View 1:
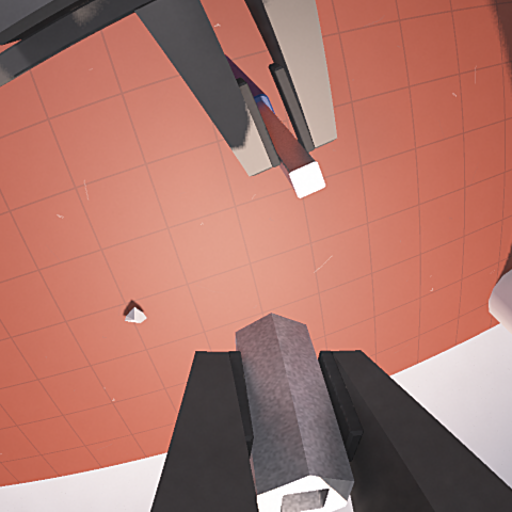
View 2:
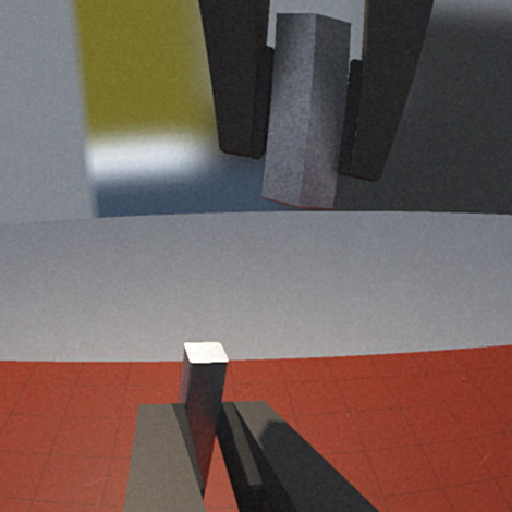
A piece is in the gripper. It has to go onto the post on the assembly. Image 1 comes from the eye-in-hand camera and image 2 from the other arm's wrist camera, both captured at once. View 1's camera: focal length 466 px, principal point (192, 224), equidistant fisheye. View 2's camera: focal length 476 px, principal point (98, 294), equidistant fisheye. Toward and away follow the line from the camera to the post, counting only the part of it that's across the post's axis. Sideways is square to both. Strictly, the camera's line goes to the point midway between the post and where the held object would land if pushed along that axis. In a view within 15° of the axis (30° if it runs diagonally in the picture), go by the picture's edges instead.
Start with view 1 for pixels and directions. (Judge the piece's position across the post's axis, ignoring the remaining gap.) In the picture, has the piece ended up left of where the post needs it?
Yes
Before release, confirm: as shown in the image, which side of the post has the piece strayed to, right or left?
Left
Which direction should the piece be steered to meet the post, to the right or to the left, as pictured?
It should be steered to the right.
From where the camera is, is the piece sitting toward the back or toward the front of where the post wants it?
back
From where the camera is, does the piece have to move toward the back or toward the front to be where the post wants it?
front
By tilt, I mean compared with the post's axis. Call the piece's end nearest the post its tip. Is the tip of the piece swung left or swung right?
It's swung right.
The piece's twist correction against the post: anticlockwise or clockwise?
The twist correction is anticlockwise.
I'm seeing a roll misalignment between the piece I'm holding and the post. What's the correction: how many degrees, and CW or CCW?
20° CCW
